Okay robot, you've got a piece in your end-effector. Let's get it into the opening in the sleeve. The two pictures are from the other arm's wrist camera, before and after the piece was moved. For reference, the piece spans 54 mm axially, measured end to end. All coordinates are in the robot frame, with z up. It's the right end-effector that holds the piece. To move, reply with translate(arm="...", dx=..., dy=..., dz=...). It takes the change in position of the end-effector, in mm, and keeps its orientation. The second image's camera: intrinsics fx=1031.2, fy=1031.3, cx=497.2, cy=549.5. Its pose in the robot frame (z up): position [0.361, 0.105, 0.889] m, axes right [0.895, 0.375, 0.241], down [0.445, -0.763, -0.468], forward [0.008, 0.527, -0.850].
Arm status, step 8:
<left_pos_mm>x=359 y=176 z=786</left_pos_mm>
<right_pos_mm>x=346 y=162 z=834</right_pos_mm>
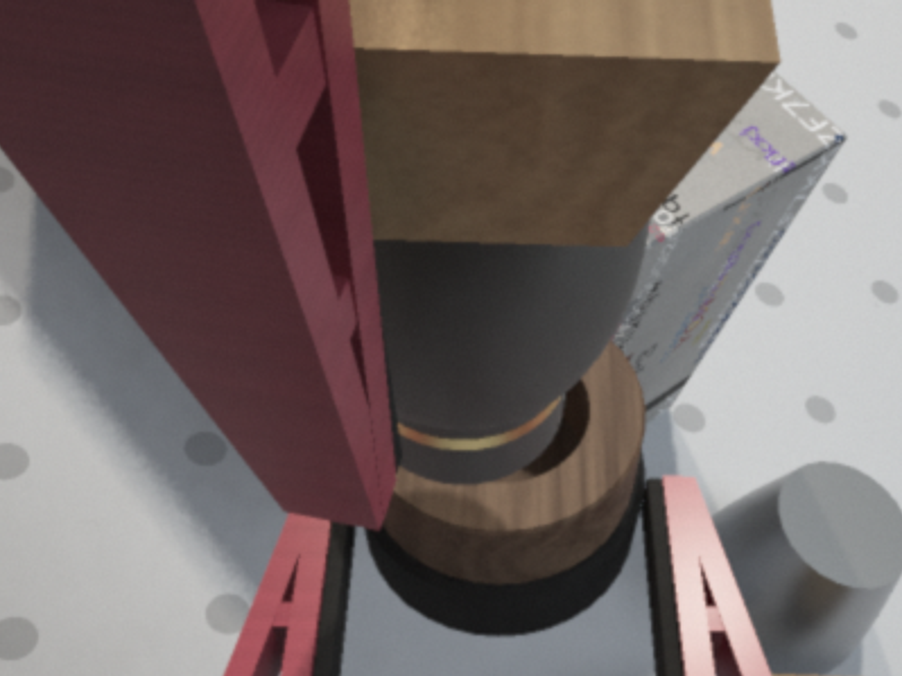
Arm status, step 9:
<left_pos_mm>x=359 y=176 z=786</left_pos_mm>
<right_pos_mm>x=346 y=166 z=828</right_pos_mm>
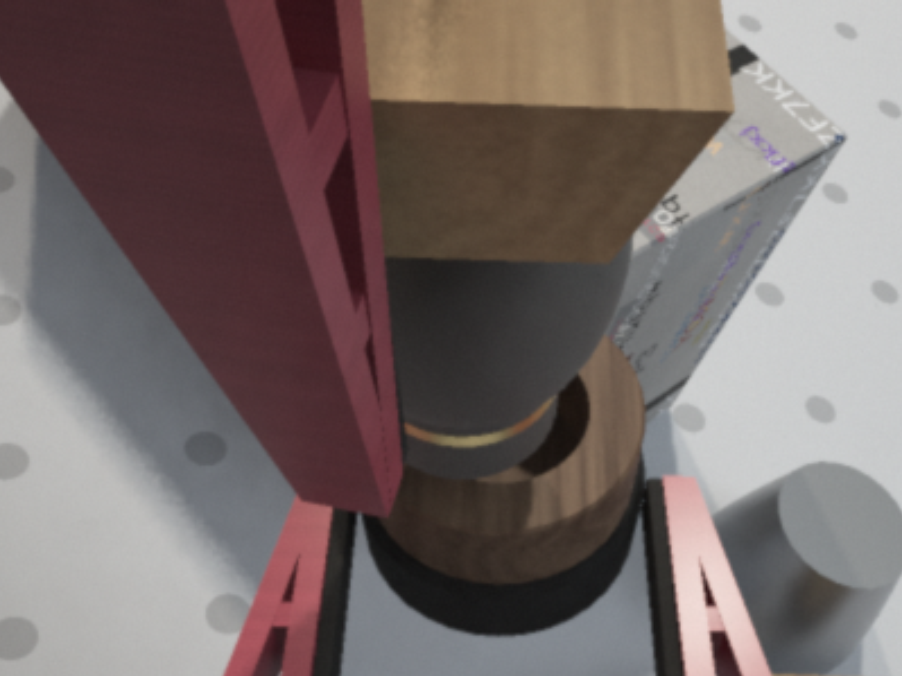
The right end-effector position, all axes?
x=346 y=166 z=828

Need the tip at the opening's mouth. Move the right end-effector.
translate(arm="right", dx=3, dy=6, dz=-5)
